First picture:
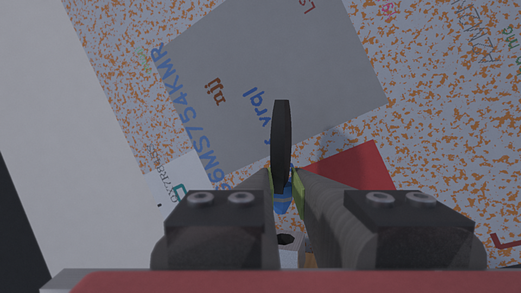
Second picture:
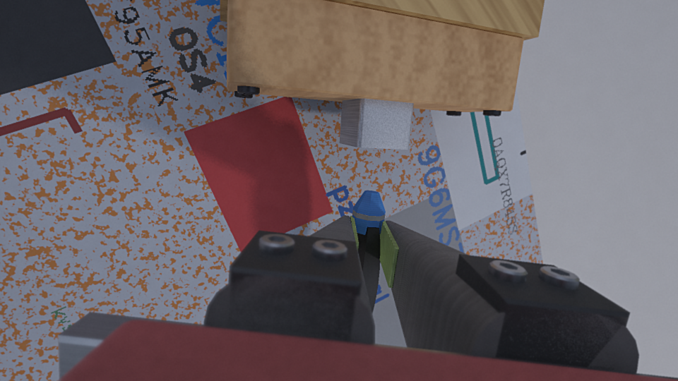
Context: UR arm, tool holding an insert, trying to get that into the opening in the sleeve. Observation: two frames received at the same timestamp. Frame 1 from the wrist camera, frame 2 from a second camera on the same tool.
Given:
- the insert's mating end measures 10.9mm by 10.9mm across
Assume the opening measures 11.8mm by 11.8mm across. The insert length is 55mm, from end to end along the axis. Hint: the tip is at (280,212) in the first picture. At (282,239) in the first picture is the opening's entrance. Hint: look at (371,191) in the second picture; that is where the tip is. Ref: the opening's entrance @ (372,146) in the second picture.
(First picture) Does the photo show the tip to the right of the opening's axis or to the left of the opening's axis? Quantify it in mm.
left, 0.5 mm
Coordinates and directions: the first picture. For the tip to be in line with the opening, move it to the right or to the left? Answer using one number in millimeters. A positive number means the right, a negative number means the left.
+0.5
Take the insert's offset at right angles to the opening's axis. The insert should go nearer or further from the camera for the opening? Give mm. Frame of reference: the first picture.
Further, 4.0 mm.
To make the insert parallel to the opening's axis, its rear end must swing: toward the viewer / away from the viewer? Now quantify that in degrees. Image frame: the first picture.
away, 1°
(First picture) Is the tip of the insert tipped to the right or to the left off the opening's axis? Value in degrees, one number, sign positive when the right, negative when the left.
-3
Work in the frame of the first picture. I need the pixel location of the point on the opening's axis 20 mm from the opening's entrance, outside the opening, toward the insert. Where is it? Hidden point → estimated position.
(281,201)
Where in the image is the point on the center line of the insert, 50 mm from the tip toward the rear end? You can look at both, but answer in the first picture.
(282,109)
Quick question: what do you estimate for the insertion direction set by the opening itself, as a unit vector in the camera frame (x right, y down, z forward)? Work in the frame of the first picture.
[0.06, 0.99, 0.15]
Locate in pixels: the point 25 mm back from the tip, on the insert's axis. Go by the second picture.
(362,256)
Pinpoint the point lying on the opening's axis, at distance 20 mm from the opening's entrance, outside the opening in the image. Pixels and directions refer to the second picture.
(368,199)
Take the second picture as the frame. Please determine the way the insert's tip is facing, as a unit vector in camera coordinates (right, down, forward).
[0.12, -0.98, -0.17]
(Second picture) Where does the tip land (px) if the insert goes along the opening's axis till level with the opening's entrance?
(375,147)
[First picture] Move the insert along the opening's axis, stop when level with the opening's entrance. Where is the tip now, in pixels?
(282,242)
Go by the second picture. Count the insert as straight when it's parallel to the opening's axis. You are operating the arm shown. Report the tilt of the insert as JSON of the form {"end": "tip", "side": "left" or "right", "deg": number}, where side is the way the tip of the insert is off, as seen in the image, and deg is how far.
{"end": "tip", "side": "right", "deg": 3}
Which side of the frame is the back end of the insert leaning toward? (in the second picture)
Left
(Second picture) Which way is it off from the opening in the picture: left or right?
Right
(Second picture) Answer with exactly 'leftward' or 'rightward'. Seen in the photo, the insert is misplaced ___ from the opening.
rightward
